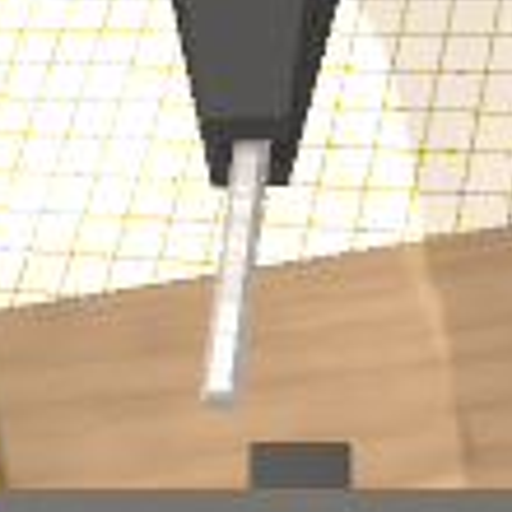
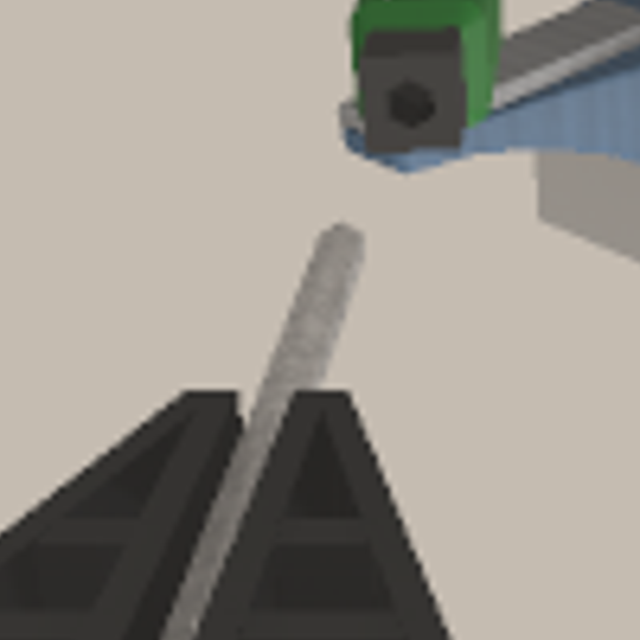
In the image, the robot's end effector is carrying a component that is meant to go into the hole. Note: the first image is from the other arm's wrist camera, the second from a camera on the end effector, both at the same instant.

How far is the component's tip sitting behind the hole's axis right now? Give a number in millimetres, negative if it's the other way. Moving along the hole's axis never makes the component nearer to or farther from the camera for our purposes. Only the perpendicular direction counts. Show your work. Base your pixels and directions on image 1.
Image 1: tip at (219, 401), hole at (298, 467)
Image 2: tip at (342, 243), hole at (410, 104)
Let g be the gap along the axis, d the offset away from image 1's camera, and s the offset to the right in image 1
s ≈ -6.0 mm
In image 1 it looks 5.4 mm out along the axis: 0.85 g - 0.53 d - 0.02 s = 5.4
In image 2 it looks -2.0 mm across the axis (right is positive): -0.95 d - 0.3 s = -2.0
Solving: g = 8.7 mm, d = 4.0 mm
=> 4.0
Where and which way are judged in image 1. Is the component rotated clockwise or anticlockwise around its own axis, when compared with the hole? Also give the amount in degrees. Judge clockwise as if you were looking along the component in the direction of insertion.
Can't tell exactly from this view: somewhere between 7° clockwise and 24° anticlockwise. A closer look or another angle would help.
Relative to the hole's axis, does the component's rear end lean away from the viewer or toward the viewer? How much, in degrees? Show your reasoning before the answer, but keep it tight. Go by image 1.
Tip at (219, 401)
20 mm back along its center line: (243, 214)
If it were straight, that would be at (222, 214)
The difference has a component of 0.6 px toward the viewer
At about 7.92 px/mm, that's 0.6 / 7.92 = 0.1 mm
Its rear end leans asin(0.1 / 20) = 0° that way
=> 0°
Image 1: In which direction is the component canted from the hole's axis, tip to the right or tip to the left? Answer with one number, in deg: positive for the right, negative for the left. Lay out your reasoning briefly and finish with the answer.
Tip at (219, 401)
20 mm back along its center line: (243, 214)
If it were straight, that would be at (222, 214)
The difference has a component of 21.0 px to the right
At about 11.4 px/mm, that's 21.0 / 11.4 = 1.8 mm
Its rear end leans asin(1.8 / 20) = 5° that way, so its tip points to the left
=> -5
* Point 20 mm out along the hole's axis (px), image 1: (293, 259)
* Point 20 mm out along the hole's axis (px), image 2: (375, 241)
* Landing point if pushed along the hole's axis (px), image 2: (359, 184)
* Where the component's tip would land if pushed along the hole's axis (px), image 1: (218, 495)
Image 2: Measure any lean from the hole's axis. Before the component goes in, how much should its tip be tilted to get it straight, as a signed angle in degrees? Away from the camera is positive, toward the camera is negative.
-5°
